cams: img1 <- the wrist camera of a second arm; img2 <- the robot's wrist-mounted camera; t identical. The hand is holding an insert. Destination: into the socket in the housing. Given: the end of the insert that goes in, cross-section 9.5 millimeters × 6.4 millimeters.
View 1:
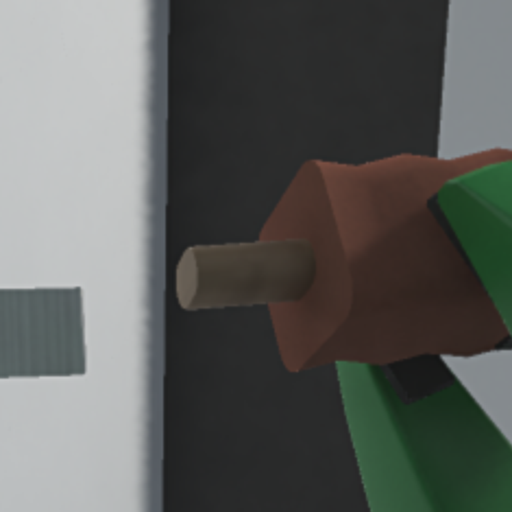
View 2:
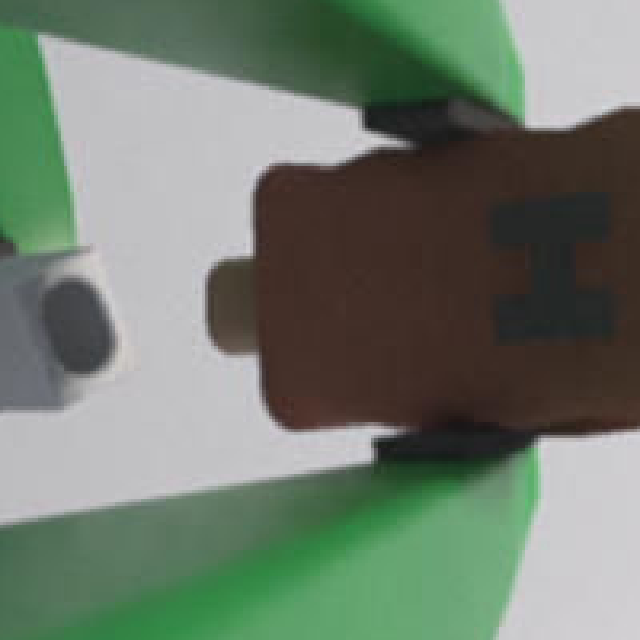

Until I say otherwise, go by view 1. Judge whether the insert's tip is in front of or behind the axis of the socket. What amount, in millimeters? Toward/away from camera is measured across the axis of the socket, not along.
Behind, 2 mm
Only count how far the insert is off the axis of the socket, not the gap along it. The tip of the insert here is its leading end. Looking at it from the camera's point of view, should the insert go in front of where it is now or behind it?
front
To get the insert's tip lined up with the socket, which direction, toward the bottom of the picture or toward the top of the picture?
Down
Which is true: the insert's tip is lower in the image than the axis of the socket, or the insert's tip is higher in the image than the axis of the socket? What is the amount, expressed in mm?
Higher, 6 mm
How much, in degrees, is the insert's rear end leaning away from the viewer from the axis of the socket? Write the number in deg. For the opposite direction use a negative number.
0
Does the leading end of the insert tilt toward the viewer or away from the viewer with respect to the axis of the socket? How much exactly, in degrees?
0°
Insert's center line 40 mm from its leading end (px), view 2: (571, 276)
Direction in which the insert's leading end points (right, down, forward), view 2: [-0.82, 0.06, 0.57]
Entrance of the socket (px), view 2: (79, 327)
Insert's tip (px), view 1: (186, 278)
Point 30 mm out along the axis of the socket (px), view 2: (287, 315)
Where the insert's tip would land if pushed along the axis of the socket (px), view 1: (70, 282)
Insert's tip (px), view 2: (229, 307)
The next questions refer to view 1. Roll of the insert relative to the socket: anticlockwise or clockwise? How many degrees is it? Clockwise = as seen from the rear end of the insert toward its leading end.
Clockwise, 22°
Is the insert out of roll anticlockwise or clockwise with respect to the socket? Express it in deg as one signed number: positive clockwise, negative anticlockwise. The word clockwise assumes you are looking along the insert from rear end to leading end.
22
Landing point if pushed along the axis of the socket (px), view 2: (134, 313)
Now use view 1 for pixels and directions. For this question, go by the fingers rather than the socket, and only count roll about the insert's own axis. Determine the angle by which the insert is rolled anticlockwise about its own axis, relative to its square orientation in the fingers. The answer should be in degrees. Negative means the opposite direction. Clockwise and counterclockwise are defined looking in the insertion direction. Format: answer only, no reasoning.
0
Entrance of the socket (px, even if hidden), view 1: (74, 333)
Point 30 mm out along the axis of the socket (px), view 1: (309, 326)
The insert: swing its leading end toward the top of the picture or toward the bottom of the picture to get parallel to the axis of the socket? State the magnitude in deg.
Up, 3°
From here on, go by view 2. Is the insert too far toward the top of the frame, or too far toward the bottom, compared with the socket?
Too far toward the top
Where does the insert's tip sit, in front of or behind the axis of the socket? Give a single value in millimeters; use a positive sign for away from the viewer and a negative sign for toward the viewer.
6
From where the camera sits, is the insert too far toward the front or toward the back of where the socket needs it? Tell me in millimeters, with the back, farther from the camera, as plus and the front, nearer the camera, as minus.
+6 mm
